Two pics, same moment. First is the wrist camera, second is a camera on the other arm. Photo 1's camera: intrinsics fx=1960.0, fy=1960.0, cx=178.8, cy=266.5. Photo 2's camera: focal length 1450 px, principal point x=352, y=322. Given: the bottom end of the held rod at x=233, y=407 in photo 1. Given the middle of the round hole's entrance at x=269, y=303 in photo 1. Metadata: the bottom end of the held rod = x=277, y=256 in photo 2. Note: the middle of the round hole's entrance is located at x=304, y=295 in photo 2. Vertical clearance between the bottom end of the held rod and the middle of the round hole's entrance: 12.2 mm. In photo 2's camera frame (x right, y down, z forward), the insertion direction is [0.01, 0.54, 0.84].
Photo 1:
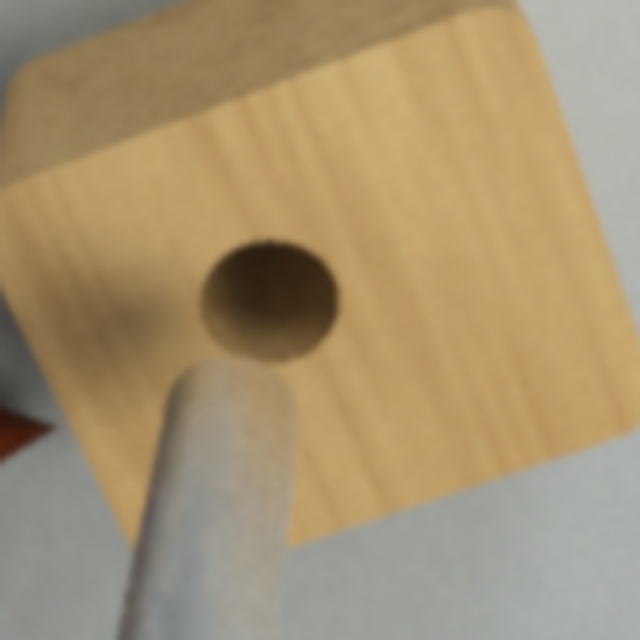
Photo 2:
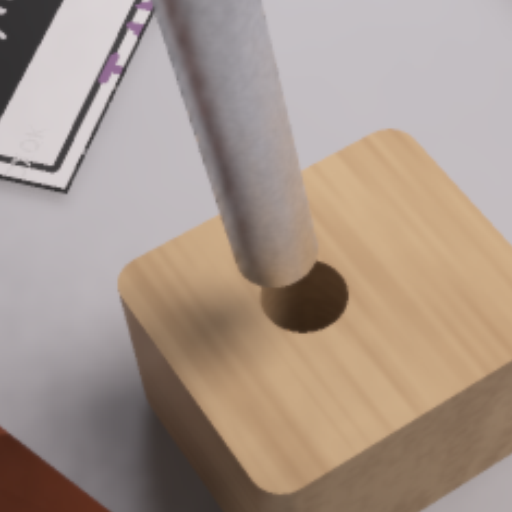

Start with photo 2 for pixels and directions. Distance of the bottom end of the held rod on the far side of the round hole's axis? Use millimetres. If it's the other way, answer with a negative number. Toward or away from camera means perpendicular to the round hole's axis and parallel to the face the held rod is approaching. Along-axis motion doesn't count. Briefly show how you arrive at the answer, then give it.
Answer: Photo 2: tip at x=277, y=256, round hole at x=304, y=295
Photo 1: tip at x=233, y=407, round hole at x=269, y=303
Let g be the gap along the axis, d the offset away from photo 2's camera, and s the offset to the right in photo 2
s ≈ -2.8 mm
In photo 2 it looks 4.7 mm out along the axis: 0.56 g + 0.83 d + 0.01 s = 4.7
In photo 1 it looks 7.3 mm out along the axis: 0.46 g - 0.87 d + 0.19 s = 7.3
Solving: g = 12.2 mm, d = -2.5 mm
Answer: -2.5
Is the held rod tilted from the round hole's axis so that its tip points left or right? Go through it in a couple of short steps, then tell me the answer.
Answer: Tip at x=277, y=256
30 mm back along its center line: x=231, y=88
If it were straight, that would be at x=261, y=80
The difference has a component of 30.8 px left
At about 10.21 px/mm, that's 30.8 / 10.21 = 3.0 mm
Its tail end leans asin(3.0 / 30) = 6° that way, so its tip points right
Answer: Right
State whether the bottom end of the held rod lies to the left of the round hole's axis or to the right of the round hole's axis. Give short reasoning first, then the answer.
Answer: Tip at x=277, y=256, round hole at x=304, y=295
Gap along the axis ≈ 12.2 mm
Pushed straight in, it lands at x=283, y=314
Its miss has a component of 22.8 px left
Scale that way ≈ 8.12 px/mm
Offset = 22.8 / 8.12 = 2.8 mm
Answer: Left
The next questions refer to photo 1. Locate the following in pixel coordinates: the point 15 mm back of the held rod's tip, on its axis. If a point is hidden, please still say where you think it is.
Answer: x=215, y=523
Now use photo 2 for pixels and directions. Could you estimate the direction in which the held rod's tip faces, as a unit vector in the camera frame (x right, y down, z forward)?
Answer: [0.11, 0.51, 0.85]
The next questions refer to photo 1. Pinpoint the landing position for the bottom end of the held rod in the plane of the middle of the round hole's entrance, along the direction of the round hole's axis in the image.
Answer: x=229, y=328
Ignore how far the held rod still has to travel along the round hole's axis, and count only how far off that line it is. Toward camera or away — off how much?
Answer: 1.9 mm away from the camera.
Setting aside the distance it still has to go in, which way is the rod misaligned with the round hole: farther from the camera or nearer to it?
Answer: Farther
